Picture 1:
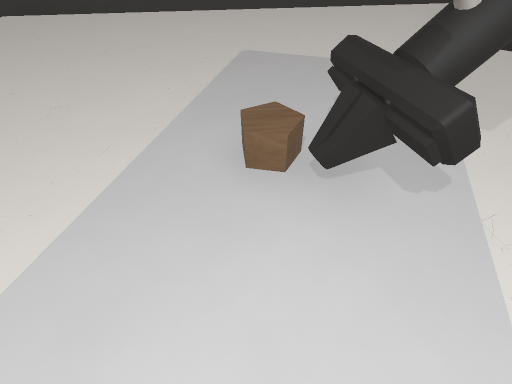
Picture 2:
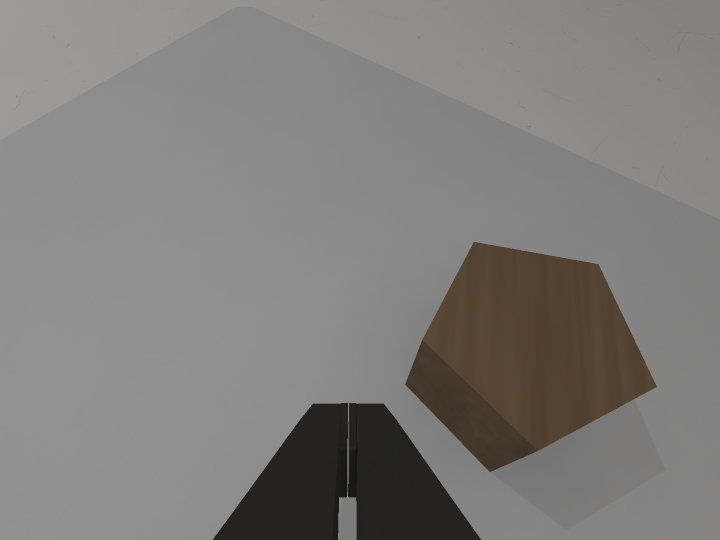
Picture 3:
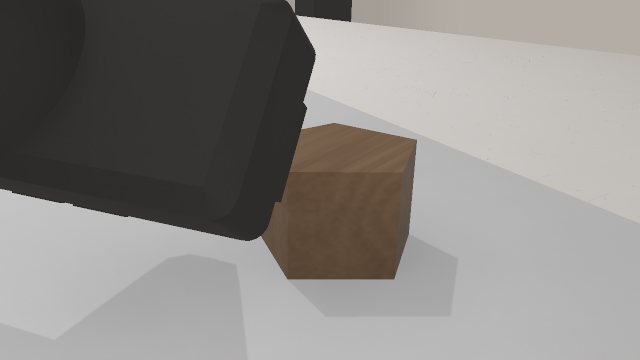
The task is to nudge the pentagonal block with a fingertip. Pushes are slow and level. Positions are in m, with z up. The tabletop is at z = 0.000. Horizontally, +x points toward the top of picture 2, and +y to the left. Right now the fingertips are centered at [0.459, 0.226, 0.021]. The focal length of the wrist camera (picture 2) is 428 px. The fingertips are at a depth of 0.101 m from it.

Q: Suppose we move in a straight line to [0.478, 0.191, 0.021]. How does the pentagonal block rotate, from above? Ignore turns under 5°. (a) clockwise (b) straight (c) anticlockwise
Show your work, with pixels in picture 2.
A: The push goes from [348, 425] to [481, 348].
In picture 2, it goes mostly right.
The center of mass is at [512, 355]. Projected to the push's height, it's at [517, 349].
The push's line passes above the center of mass.
Pushing right, above the center of mass, turns it clockwise.
Answer: a
